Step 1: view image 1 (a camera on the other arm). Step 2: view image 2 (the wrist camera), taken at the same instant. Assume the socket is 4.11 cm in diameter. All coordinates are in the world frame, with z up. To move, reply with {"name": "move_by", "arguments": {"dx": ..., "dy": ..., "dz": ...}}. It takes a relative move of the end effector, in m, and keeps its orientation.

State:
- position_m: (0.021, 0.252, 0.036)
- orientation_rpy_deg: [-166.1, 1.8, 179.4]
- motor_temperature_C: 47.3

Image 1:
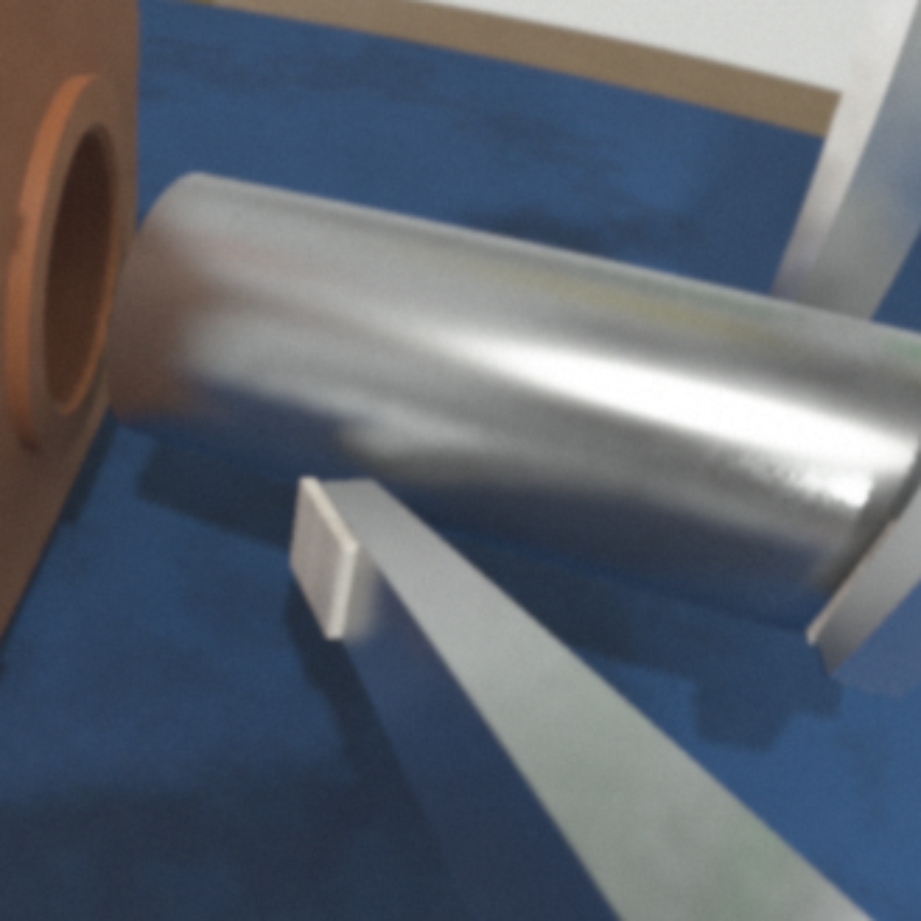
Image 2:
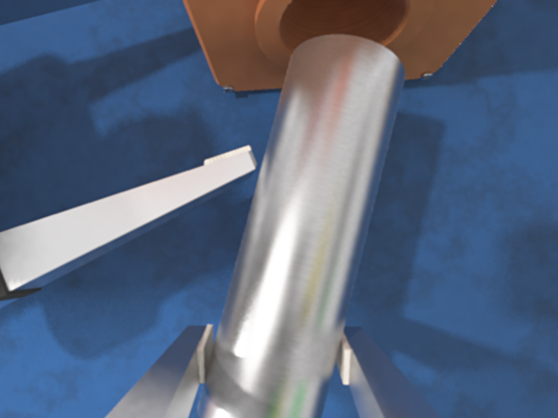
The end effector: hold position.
{"name": "move_by", "arguments": {"dx": 0.000, "dy": 0.000, "dz": 0.000}}
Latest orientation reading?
[-166.1, 1.8, 179.4]
